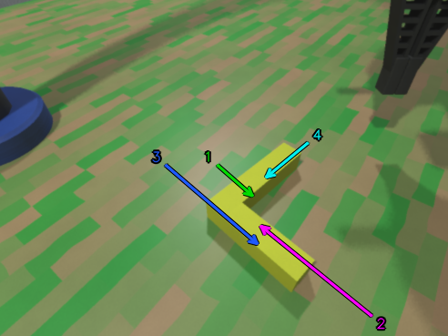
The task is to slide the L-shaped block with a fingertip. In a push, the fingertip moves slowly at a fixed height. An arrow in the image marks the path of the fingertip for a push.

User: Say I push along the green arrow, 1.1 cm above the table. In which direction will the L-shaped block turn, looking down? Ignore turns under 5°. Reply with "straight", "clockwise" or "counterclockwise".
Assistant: straight
